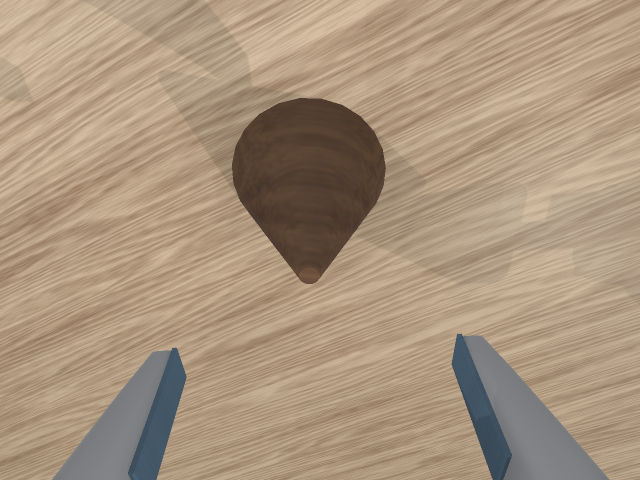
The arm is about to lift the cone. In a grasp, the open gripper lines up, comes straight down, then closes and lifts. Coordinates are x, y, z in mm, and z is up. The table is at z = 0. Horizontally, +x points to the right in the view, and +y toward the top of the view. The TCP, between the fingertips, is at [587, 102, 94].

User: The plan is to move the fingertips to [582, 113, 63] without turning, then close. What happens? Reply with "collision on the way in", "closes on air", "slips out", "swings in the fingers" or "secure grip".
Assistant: secure grip
